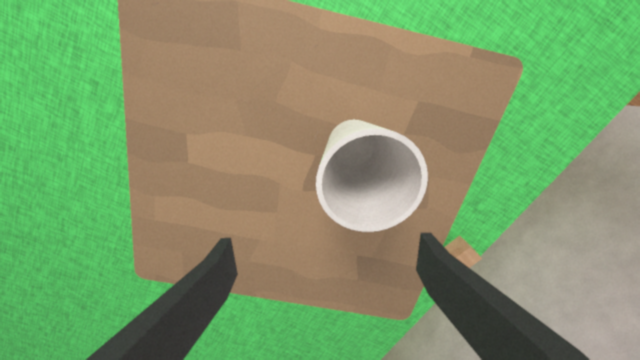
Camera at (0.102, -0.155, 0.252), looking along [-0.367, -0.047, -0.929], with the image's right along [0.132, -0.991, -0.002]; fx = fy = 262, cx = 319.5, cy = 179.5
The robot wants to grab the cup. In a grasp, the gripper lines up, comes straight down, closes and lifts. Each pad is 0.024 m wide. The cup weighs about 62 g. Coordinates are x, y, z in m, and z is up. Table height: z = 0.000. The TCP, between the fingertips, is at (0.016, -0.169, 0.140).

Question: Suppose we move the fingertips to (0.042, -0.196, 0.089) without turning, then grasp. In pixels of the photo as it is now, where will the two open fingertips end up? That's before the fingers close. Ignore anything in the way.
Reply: (297, 180) and (441, 176)

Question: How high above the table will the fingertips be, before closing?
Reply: 0.089 m

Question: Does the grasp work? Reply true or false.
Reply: true

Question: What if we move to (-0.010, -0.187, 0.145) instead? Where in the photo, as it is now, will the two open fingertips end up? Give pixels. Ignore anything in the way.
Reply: (262, 305) and (439, 301)

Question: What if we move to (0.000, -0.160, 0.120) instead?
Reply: (229, 255) and (385, 251)
